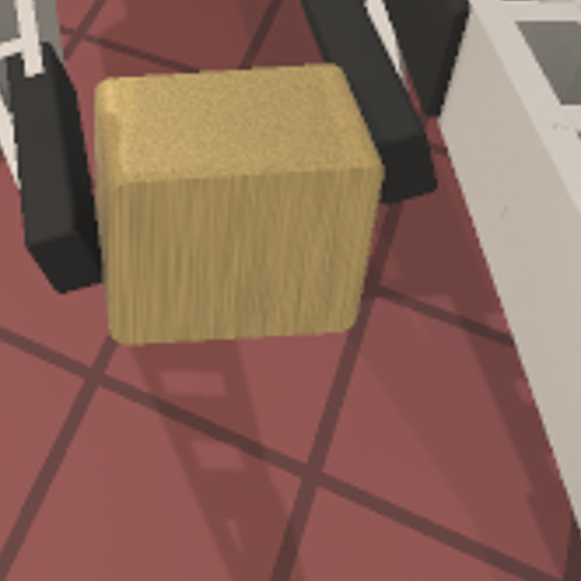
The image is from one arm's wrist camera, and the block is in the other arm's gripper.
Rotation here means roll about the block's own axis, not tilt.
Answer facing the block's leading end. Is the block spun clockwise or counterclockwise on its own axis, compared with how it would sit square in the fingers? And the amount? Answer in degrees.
clockwise, 18 deg

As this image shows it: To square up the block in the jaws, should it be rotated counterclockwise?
yes
